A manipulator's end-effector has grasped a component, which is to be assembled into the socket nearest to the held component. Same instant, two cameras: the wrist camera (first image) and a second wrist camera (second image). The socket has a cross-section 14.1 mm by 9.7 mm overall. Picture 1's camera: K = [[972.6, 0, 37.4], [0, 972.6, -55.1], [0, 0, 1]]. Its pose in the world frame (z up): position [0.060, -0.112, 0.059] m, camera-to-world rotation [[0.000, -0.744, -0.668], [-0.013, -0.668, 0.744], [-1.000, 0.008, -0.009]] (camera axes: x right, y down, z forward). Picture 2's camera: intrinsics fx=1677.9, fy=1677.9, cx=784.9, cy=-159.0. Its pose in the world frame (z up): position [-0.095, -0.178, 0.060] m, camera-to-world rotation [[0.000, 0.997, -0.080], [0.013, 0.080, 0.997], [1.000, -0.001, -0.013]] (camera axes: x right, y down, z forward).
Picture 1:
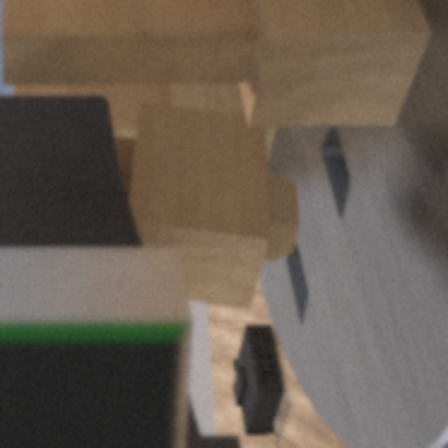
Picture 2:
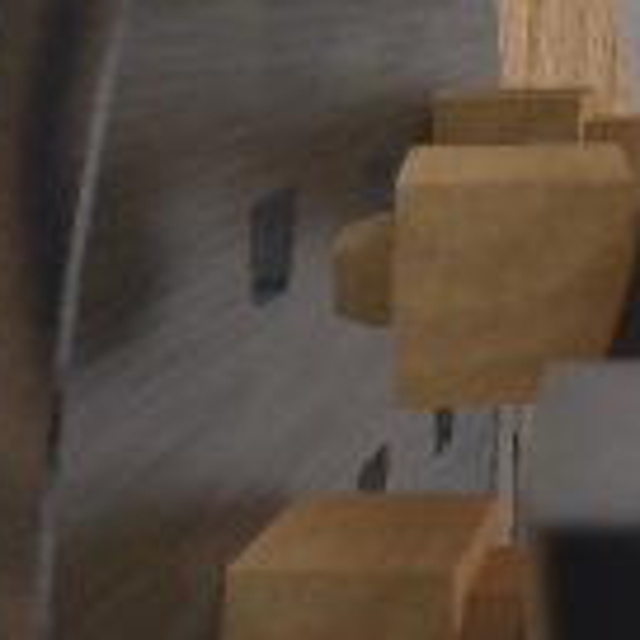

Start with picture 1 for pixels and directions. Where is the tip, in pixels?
(295,216)

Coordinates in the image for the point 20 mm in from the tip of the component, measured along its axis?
(163,199)

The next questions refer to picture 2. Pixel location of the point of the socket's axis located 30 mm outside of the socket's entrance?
(594,247)

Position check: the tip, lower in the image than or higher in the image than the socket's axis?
lower

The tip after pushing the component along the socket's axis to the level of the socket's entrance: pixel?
(239,270)

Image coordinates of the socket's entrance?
(273,247)

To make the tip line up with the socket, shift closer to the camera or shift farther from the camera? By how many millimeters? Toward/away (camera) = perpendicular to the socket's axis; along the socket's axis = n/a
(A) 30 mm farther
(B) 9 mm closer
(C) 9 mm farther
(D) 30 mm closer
C

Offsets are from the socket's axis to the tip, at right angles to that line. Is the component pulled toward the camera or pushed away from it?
pulled

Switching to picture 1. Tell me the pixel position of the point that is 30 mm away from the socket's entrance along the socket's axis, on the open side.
(149,169)

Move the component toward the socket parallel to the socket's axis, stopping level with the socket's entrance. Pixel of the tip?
(351,216)

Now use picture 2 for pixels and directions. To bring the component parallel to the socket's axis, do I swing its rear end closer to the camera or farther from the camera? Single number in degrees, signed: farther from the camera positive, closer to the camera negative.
-10

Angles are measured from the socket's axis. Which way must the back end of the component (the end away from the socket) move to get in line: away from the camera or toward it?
Toward it

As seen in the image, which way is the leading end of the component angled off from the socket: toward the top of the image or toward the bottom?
bottom

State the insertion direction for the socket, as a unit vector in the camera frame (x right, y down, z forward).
[-1.00, 0.00, 0.01]

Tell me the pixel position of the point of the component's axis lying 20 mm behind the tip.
(567,263)

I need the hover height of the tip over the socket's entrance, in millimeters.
9 mm

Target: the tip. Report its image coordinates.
(338,270)

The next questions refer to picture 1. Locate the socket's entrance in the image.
(336,167)

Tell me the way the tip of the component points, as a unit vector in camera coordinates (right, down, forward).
[0.99, 0.10, -0.12]
